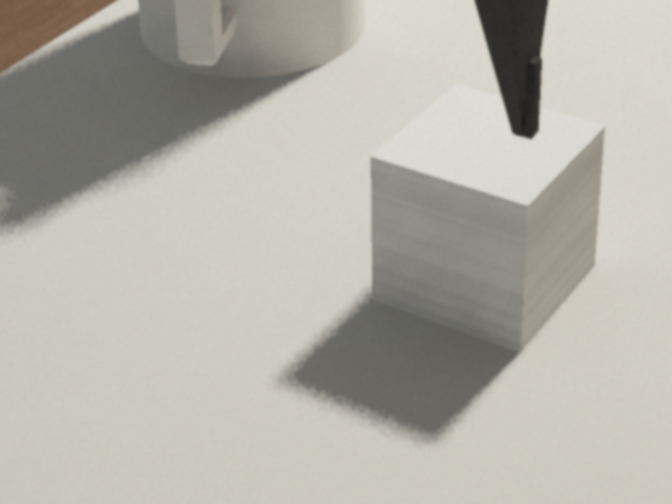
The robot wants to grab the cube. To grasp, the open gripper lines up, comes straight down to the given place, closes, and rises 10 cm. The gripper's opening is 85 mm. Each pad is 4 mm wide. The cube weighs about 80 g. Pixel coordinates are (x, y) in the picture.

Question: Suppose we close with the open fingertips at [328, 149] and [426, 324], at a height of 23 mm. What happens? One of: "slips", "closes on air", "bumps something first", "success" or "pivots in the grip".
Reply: slips
